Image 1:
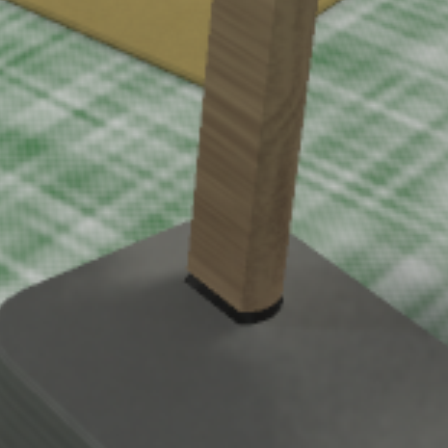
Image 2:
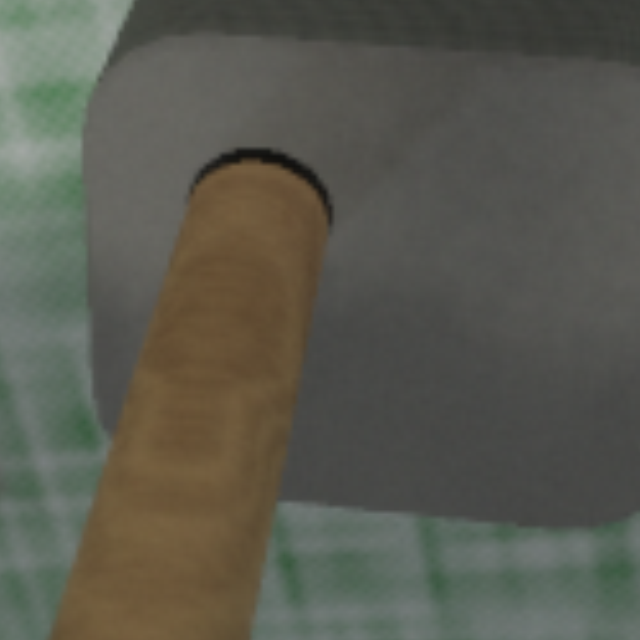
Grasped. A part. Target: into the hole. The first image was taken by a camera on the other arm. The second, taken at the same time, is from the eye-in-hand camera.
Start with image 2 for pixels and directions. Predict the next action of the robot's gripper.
It's lined up and straight, so guide it straight in.

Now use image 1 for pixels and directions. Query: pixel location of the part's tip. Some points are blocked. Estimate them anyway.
(233, 281)

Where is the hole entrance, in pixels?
(232, 293)

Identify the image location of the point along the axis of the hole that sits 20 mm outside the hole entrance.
(251, 120)

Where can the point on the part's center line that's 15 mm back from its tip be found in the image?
(247, 152)

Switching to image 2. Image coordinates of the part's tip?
(256, 224)

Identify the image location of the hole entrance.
(259, 211)

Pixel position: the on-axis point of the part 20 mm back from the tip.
(207, 418)

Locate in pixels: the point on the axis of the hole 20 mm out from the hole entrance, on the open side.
(211, 401)

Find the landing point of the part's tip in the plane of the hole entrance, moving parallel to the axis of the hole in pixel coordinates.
(259, 212)

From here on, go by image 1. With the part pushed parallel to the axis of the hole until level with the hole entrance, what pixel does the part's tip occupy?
(232, 293)
